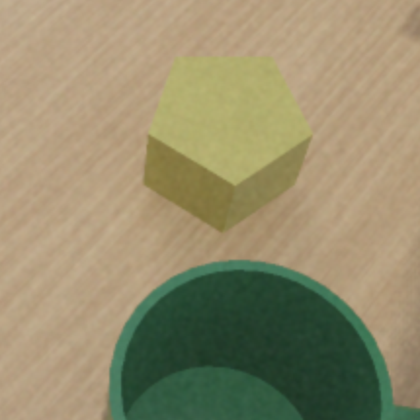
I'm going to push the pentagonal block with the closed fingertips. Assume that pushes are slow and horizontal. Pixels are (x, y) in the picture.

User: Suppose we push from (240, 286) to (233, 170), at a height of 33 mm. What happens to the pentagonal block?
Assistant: It slides along with almost no turn.
